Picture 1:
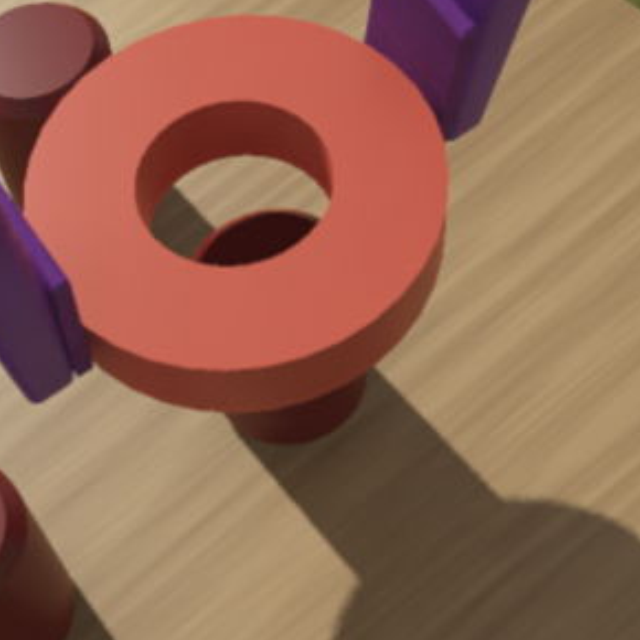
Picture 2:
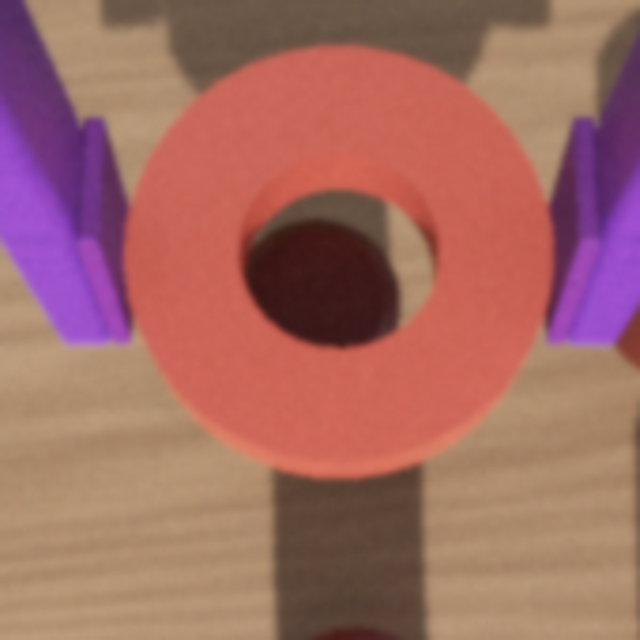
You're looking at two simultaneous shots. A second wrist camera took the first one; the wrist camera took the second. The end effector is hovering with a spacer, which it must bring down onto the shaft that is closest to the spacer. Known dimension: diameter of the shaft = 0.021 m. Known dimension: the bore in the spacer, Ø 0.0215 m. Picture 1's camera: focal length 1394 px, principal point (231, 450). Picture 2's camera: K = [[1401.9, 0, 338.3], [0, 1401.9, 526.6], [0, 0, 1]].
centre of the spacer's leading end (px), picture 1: (241, 233)
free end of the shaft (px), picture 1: (270, 269)
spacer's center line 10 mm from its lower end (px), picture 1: (233, 181)
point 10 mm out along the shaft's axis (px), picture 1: (260, 219)
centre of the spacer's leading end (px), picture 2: (338, 278)
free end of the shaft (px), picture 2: (315, 299)
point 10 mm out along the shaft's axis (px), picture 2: (314, 279)
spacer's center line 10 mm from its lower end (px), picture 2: (338, 251)
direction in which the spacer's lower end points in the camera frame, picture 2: [0.00, 0.12, 0.99]
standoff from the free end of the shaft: 0.0098 m
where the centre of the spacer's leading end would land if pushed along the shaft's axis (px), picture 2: (338, 298)
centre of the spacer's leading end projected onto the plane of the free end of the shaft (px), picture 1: (251, 281)

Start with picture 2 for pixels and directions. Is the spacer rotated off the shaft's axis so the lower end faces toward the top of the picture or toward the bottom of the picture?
down

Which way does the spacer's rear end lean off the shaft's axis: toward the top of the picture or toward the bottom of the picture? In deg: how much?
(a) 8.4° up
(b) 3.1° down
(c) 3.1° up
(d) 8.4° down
c

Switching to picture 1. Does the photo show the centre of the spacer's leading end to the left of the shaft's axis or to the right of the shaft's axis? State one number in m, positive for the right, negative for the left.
-0.0024
